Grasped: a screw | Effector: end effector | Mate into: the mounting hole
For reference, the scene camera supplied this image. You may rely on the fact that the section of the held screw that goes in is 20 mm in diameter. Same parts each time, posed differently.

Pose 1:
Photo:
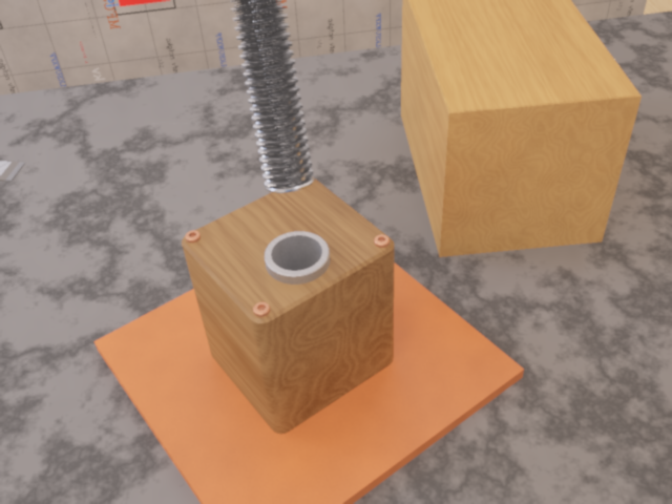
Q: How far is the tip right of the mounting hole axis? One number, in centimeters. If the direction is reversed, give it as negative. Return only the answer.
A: 0.05
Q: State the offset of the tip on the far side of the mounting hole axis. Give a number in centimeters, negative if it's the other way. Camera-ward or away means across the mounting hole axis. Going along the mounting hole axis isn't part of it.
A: 0.27
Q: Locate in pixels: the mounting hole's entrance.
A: (296, 252)
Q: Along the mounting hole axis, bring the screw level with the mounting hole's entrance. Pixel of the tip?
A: (297, 248)

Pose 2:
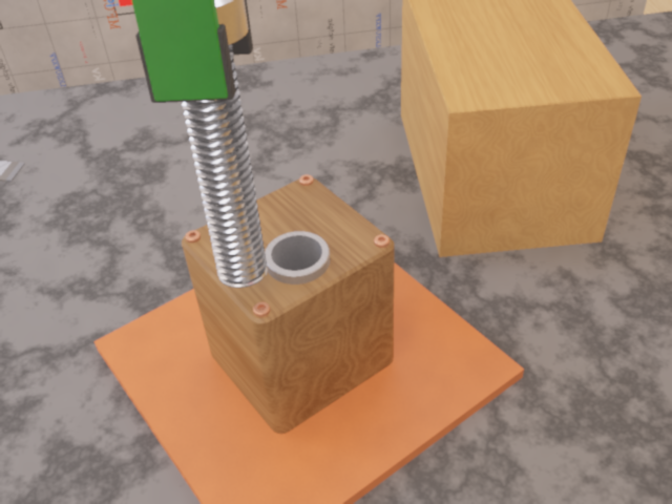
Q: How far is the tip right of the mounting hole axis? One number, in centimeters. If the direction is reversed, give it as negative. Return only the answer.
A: -2.25
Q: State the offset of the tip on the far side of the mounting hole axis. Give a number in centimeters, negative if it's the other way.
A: -1.31
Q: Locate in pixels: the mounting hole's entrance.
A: (296, 252)
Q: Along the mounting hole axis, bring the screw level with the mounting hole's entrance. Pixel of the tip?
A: (245, 283)

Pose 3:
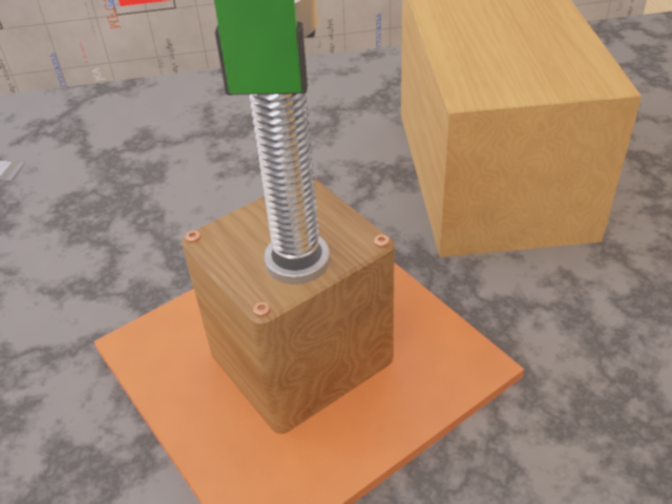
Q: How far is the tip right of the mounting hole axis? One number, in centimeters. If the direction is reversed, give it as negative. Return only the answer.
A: 0.00
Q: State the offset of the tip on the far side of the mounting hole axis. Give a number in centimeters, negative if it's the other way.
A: 0.00
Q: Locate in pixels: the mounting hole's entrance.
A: (296, 252)
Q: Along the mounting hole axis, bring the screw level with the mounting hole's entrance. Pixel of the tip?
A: (296, 252)

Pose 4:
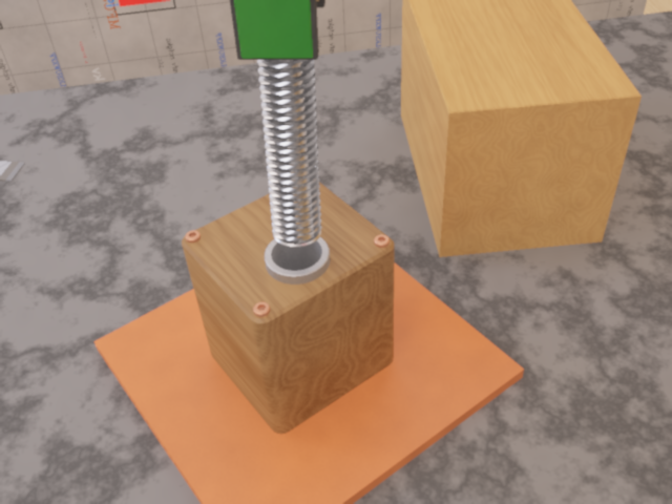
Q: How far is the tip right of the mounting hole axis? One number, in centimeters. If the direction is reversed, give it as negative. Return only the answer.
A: 0.11
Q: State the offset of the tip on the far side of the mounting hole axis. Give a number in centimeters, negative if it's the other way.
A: -0.22
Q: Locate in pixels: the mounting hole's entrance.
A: (296, 252)
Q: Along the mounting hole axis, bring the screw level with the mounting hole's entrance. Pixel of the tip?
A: (299, 255)

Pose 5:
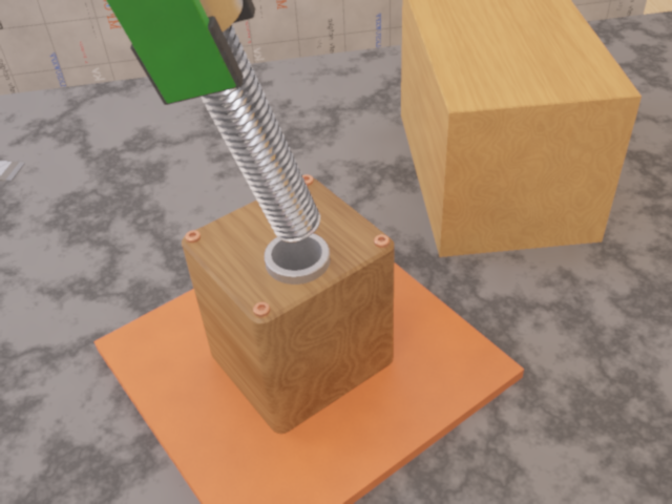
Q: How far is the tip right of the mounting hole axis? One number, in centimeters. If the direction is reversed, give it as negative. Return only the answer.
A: 0.19
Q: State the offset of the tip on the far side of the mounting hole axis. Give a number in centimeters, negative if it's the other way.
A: -0.04
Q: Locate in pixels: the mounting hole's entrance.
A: (296, 252)
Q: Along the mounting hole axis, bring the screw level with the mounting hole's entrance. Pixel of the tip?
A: (301, 252)

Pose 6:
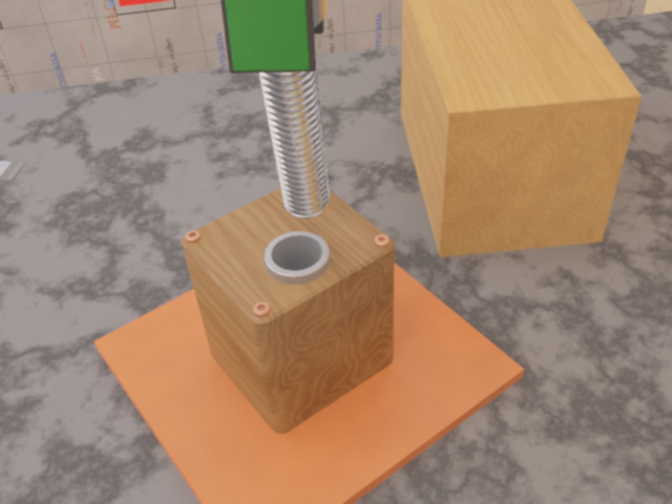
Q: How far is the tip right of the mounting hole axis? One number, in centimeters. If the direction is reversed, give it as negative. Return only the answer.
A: 0.65
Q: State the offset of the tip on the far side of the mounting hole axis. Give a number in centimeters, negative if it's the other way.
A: 1.76
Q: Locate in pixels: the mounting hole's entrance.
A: (296, 252)
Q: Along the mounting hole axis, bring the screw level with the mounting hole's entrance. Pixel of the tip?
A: (309, 223)

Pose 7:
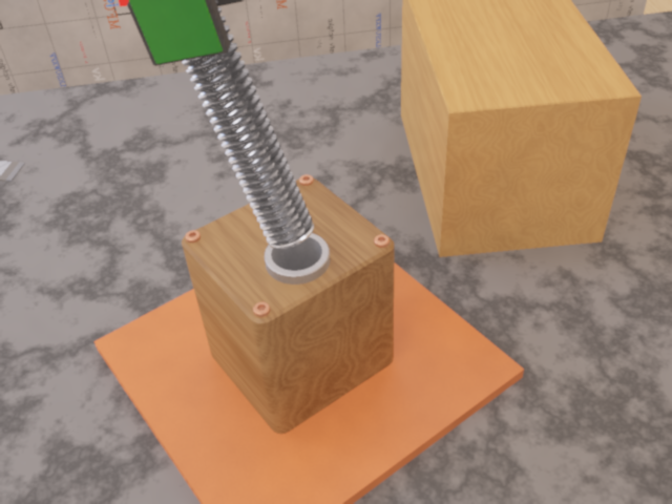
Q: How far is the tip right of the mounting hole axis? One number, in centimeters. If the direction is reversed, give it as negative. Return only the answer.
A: -0.11
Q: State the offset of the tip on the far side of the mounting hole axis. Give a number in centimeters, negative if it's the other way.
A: -0.83
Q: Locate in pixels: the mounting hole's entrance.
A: (296, 252)
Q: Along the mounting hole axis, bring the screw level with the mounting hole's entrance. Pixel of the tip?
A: (295, 266)
